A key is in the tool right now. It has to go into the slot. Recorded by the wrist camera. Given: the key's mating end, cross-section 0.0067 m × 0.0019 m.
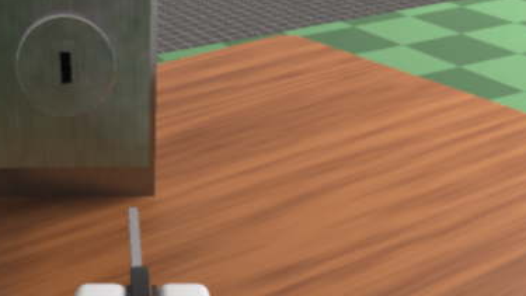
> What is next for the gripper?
Tilt the key's back end 2 deg left, pivoting on its leading end. Move the key 19.2 mm left and 22.1 mm to the near side. Then push it straight in.
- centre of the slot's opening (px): (65,68)
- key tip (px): (132,214)
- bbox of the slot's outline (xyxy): [59, 51, 72, 83]
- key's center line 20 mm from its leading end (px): (135,260)
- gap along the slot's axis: 26.4 mm
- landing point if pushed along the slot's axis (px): (134,165)
